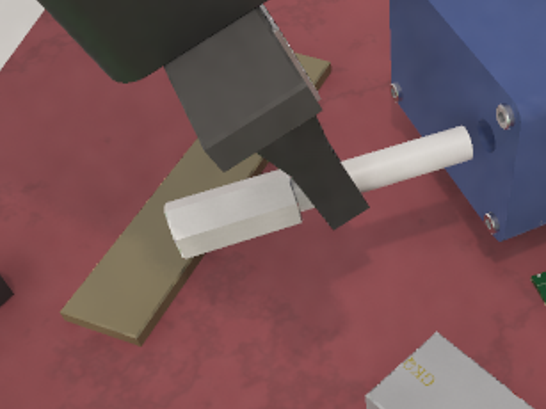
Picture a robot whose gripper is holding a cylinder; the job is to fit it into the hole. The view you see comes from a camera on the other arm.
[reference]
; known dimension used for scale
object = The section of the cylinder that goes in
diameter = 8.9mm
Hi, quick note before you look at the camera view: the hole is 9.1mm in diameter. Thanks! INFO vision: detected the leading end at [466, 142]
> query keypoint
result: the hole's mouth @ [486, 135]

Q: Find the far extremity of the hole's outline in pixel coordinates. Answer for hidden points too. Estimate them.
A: [479, 138]

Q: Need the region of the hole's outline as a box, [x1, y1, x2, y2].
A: [477, 118, 495, 152]

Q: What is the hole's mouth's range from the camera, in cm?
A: 20.3 cm

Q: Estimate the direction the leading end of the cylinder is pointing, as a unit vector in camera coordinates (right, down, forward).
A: [0.93, -0.32, 0.20]

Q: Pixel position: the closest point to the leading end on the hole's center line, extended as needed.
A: [466, 142]

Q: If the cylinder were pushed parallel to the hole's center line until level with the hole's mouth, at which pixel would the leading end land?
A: [486, 135]

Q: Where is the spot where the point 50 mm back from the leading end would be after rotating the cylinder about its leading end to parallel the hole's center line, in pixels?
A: [281, 206]

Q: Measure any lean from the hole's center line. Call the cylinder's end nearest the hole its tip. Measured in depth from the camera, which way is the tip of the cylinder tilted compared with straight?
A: Toward the camera

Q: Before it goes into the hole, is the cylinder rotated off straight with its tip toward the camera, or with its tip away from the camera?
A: It's rotated with its tip toward the camera.
